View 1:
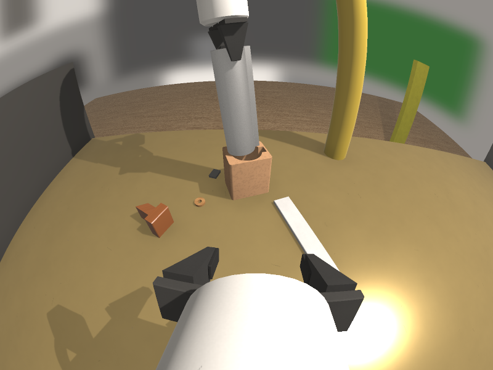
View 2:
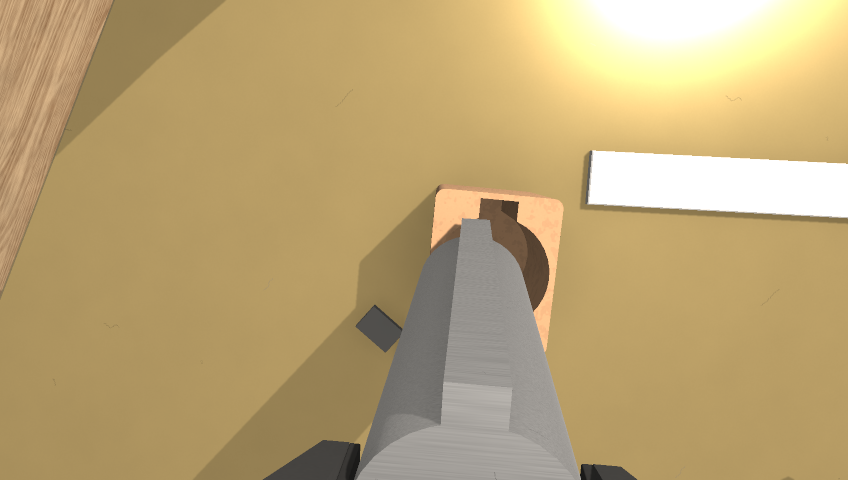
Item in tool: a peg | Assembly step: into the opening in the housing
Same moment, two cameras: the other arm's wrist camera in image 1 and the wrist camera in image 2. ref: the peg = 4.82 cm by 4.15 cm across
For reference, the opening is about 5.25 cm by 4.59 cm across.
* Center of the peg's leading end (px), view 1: (241,148)
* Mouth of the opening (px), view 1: (246,151)
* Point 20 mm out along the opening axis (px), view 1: (246,140)
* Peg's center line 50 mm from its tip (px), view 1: (236,117)
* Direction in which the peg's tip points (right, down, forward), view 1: [0.10, 0.75, 0.65]
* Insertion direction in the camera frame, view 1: [0.00, 0.74, 0.67]
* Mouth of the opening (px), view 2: (491,273)
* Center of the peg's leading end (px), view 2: (471,286)
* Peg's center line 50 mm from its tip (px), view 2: (470,331)
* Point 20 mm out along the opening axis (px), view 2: (496,282)
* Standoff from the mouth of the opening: 2.4 mm
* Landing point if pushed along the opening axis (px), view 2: (470,285)
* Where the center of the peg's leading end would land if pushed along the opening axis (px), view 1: (241,149)
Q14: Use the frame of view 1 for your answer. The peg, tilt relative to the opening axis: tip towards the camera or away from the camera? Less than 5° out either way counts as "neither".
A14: neither
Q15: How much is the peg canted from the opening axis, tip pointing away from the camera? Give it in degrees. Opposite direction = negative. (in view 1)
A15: -1.1
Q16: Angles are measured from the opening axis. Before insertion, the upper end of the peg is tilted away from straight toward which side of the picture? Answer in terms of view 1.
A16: Left
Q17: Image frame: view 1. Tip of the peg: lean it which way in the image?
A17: Left
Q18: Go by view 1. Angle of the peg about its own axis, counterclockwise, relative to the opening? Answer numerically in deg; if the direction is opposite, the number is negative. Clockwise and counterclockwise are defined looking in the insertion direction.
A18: 2.2
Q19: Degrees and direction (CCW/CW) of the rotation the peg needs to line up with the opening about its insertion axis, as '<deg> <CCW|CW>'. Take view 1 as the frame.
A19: 2.2 CW
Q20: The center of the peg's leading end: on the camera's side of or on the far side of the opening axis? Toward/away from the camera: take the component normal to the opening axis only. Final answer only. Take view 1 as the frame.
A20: Far side
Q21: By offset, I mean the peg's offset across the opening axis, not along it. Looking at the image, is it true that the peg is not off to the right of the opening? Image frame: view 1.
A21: Yes
